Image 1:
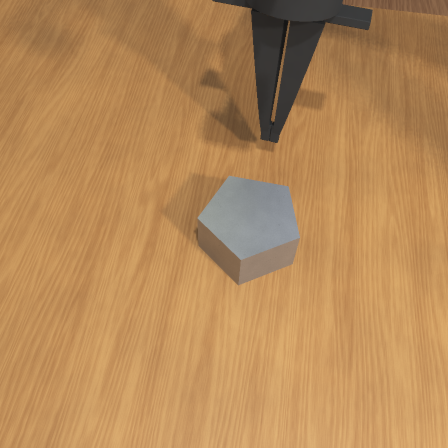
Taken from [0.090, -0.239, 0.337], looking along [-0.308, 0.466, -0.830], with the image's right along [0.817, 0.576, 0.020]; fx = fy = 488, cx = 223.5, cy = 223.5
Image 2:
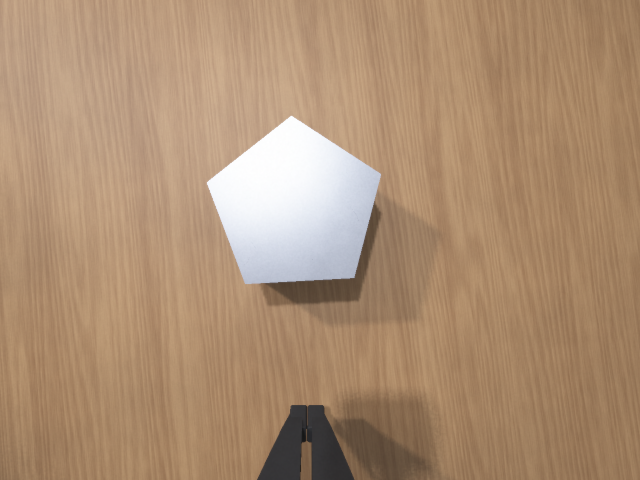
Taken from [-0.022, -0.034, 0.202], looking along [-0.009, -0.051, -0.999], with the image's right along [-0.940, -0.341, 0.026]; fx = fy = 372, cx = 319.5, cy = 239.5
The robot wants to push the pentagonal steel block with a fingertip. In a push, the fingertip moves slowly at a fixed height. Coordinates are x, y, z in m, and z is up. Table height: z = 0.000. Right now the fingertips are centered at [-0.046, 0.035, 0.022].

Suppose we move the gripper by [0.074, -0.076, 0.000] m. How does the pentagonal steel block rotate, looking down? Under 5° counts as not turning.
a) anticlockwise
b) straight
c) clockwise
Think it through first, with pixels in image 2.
The push goes from [307, 411] to [216, 208].
In image 2, it goes mostly up.
The center of mass is at [297, 211].
The push's line passes left of the center of mass.
Pushing up, left of the center of mass, turns it clockwise.
Answer: c
